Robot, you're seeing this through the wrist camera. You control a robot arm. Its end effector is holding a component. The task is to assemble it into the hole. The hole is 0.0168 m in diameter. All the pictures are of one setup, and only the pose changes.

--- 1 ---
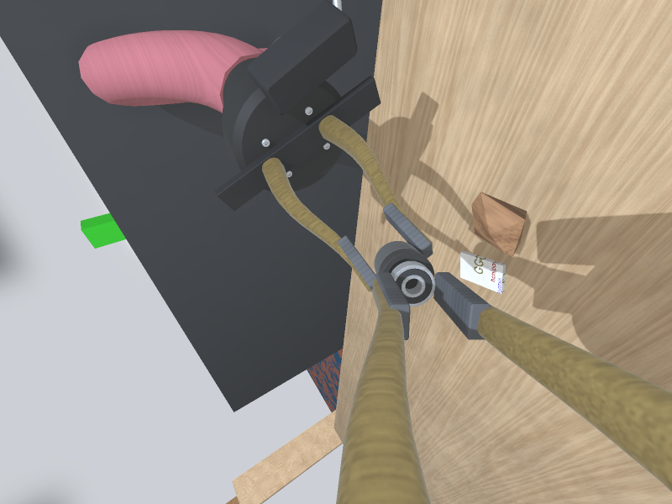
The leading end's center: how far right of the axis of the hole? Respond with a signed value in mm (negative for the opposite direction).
0
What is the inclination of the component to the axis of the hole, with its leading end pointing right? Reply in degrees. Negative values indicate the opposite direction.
0
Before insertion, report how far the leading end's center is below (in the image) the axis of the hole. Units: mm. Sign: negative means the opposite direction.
0
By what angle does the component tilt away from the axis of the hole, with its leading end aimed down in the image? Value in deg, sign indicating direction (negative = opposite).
0
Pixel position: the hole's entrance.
(407, 278)

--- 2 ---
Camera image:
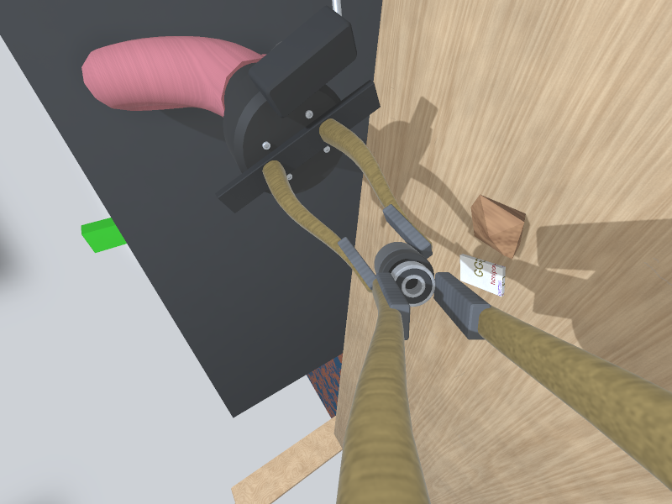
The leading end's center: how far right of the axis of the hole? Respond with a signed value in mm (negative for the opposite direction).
0
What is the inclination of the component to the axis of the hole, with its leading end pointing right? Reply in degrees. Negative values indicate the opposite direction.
0
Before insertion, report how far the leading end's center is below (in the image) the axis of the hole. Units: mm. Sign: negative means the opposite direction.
0
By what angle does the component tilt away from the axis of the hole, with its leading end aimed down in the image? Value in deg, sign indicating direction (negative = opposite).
0
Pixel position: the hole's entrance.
(407, 278)
